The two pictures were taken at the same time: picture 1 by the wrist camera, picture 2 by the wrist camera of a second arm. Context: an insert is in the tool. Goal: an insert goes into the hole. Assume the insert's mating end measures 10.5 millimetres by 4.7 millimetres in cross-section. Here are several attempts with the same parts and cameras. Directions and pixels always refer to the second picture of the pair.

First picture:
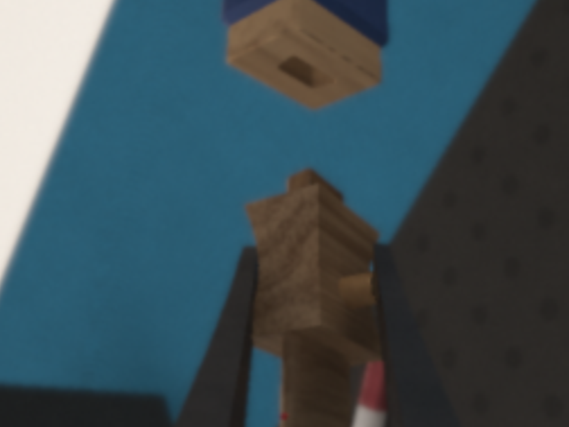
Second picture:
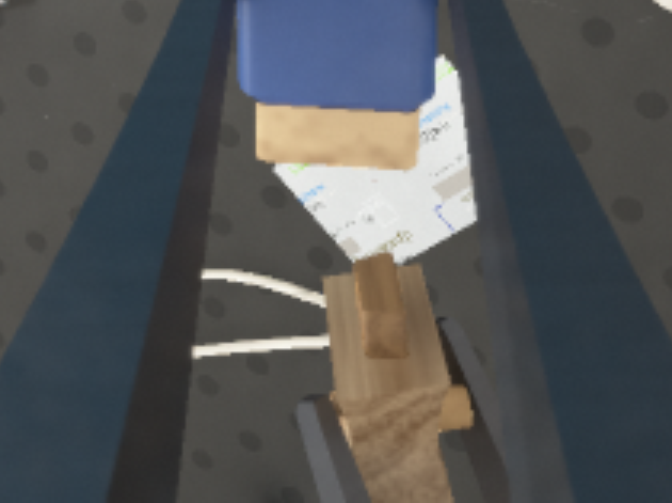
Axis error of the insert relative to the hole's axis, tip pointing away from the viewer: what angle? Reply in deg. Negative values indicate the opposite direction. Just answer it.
3
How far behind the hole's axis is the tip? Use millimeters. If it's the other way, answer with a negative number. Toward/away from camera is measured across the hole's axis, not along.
-2
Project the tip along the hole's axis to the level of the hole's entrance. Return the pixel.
(380, 114)

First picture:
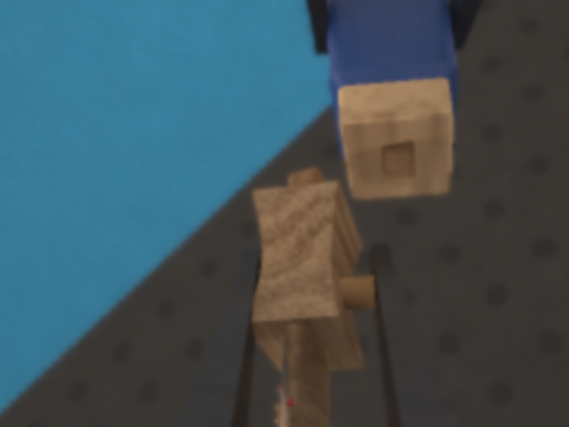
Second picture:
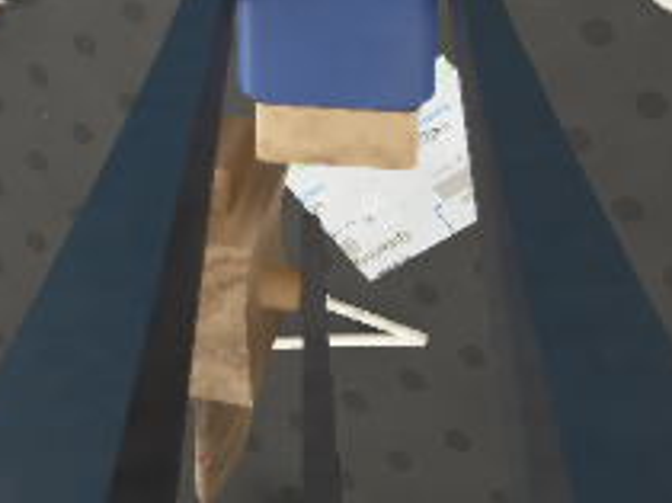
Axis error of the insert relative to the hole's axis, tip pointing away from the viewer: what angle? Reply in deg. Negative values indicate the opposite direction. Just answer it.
1
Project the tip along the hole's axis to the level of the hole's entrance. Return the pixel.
(221, 104)

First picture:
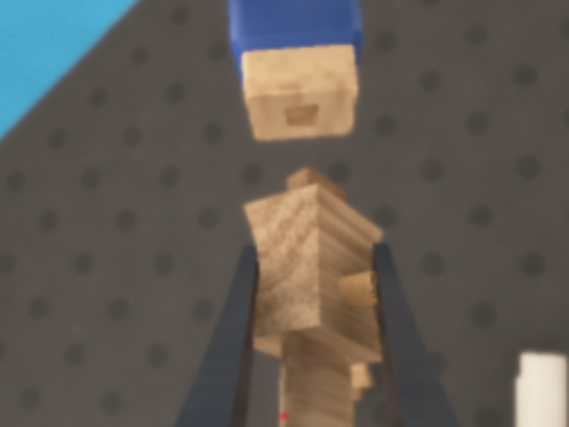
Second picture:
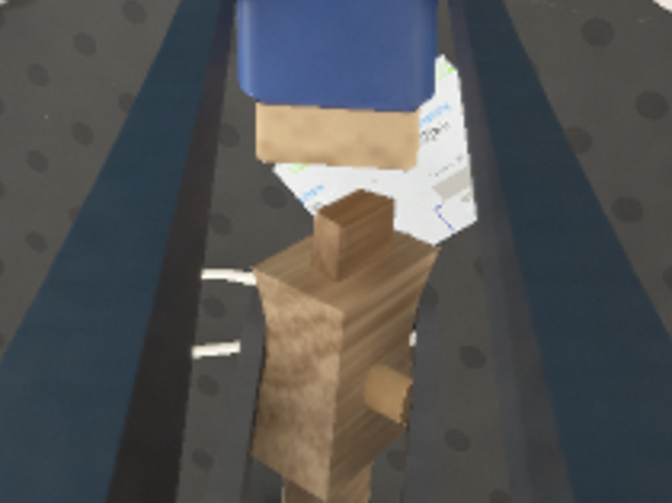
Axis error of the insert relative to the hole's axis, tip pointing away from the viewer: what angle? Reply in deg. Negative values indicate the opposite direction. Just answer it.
14
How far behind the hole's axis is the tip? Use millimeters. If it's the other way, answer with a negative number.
-2
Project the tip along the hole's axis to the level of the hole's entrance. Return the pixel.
(354, 114)

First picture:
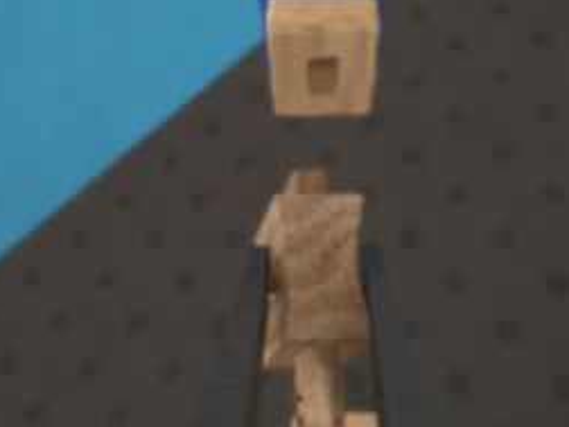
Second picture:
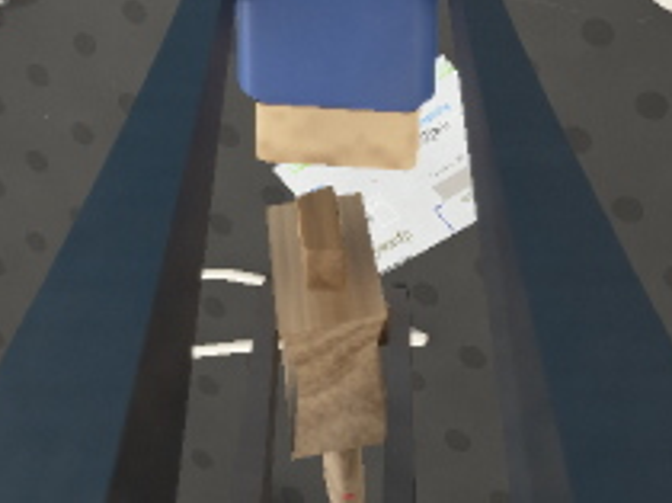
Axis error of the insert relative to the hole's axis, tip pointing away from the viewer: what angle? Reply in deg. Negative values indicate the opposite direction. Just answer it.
-5
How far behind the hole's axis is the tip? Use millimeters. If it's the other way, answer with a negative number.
3
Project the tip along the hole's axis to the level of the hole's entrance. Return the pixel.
(318, 87)
